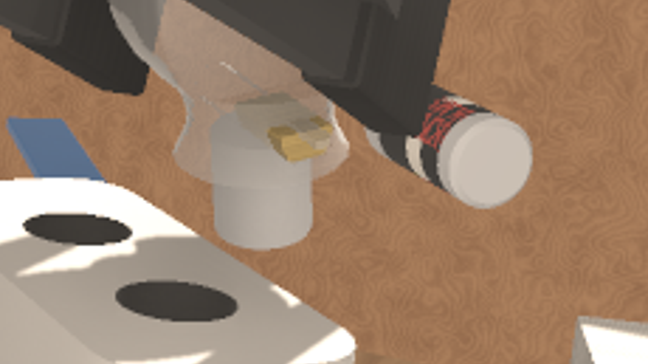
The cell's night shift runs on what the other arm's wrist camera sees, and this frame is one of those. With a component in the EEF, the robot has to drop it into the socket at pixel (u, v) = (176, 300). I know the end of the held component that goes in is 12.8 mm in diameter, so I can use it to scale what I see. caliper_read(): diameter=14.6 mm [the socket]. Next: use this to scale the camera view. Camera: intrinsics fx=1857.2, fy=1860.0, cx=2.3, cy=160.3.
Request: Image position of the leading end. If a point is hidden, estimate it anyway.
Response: (263, 227)
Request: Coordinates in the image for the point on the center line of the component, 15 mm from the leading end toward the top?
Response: (259, 123)
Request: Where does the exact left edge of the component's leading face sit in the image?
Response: (216, 227)
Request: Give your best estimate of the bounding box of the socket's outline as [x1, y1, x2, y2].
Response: [114, 280, 238, 322]
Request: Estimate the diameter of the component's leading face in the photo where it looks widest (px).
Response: 93
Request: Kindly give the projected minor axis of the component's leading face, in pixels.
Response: 43
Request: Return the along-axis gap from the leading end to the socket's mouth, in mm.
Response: 1.6
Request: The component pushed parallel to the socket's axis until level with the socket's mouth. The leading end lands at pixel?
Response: (262, 238)
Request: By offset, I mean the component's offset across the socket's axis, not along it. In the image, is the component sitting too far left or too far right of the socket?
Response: Right
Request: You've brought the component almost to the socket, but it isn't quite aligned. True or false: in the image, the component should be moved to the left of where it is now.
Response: True
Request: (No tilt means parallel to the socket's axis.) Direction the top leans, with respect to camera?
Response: Toward the camera.
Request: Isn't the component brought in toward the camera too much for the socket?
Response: No
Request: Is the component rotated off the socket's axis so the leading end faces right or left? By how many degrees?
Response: 7° right
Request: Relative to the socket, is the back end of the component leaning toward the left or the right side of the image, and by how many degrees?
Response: Toward the left side, 7 degrees
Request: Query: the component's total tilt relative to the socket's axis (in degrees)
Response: 14
